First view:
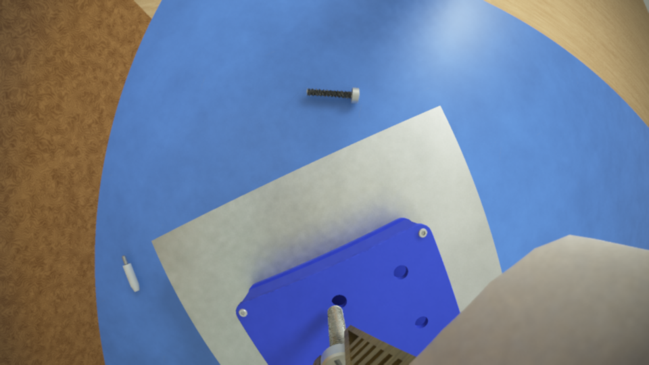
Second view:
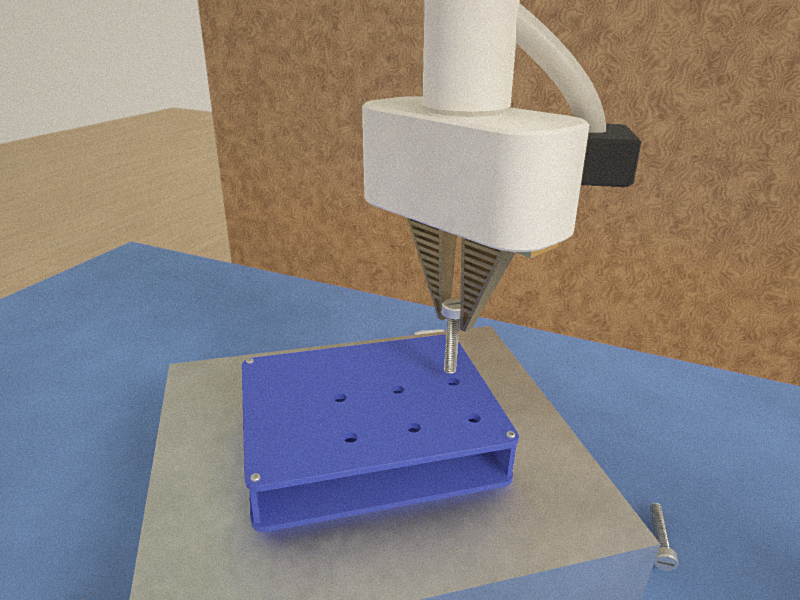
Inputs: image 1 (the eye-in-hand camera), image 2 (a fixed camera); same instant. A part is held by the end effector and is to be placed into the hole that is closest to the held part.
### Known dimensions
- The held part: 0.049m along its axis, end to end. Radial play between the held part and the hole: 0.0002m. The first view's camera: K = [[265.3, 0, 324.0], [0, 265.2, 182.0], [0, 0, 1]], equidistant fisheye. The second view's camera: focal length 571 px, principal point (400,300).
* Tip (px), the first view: (334,311)
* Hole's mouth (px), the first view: (339,301)
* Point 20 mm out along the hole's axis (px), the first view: (342,318)
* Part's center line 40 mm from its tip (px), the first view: (340,356)
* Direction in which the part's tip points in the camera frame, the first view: [-0.02, 0.02, 1.00]
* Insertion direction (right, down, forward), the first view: [-0.02, 0.02, 1.00]
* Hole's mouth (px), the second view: (453,381)
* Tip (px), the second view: (449,370)
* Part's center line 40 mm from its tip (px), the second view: (453,316)
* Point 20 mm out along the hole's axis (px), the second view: (455,355)
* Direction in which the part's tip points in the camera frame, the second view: [-0.02, 0.88, 0.47]
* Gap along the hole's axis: 6.7 mm
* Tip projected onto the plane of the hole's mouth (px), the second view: (449,378)
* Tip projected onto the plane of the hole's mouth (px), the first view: (334,306)
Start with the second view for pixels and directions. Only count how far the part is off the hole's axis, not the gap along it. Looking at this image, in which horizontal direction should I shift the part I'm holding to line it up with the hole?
To the right.
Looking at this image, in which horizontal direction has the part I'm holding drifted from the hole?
To the left.
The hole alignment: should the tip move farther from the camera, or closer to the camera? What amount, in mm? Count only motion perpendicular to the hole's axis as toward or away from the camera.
Closer, 2.8 mm
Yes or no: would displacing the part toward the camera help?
Yes
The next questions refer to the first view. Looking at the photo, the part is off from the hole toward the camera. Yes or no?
No
